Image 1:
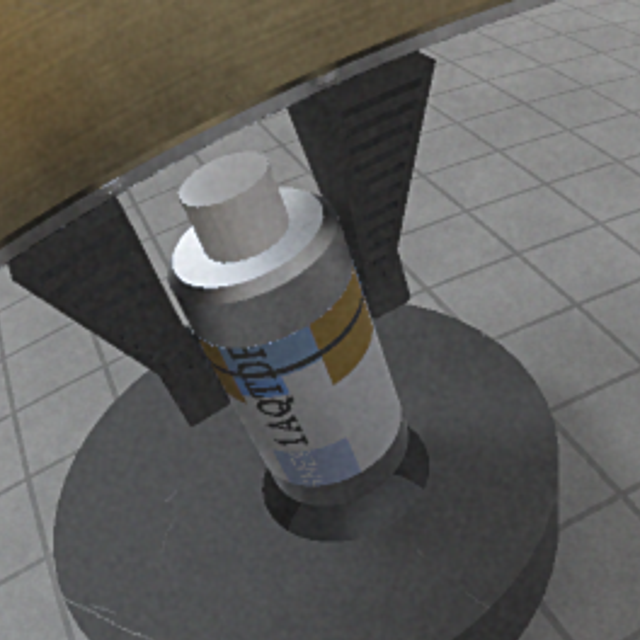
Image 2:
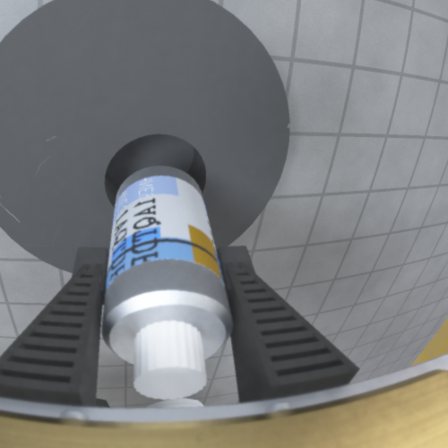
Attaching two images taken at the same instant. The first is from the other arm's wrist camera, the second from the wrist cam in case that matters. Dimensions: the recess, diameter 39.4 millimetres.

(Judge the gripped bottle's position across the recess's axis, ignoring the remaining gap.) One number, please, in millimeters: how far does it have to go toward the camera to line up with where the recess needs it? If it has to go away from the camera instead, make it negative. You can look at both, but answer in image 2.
+3 mm
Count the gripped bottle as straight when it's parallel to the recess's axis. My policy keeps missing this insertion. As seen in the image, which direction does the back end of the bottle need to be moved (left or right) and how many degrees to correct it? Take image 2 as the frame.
Right, 6 degrees
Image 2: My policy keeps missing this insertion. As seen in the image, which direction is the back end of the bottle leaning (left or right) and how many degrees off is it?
Left, 6 degrees
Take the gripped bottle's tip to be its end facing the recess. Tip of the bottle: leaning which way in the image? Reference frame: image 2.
Right
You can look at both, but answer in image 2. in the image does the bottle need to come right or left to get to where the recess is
right
